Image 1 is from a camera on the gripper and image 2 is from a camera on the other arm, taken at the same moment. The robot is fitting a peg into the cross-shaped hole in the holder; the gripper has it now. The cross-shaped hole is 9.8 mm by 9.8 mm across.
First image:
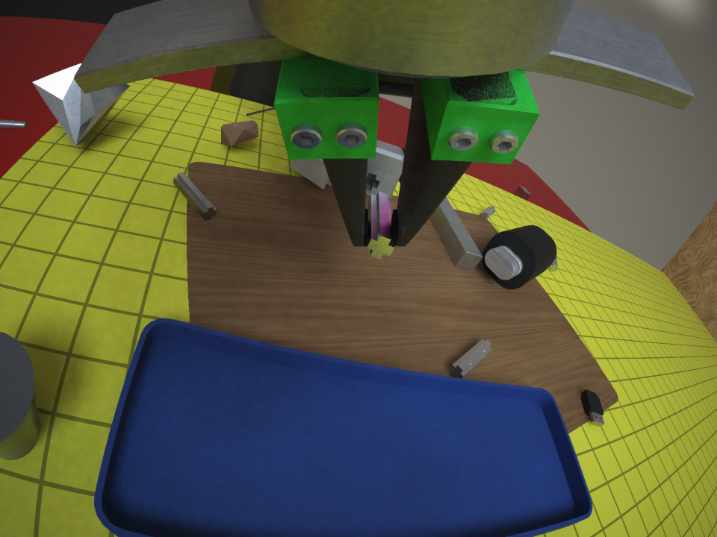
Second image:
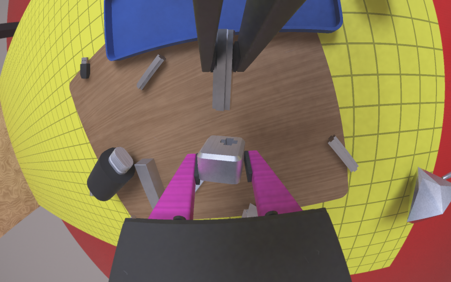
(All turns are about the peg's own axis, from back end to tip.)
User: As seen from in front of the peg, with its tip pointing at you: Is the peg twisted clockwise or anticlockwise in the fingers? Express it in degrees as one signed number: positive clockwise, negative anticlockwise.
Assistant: -21.9

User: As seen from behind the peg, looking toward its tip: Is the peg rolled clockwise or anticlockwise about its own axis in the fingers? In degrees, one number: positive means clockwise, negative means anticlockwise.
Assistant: 21.9

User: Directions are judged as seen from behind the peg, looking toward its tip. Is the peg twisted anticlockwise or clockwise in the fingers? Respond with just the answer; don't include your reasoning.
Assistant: Clockwise
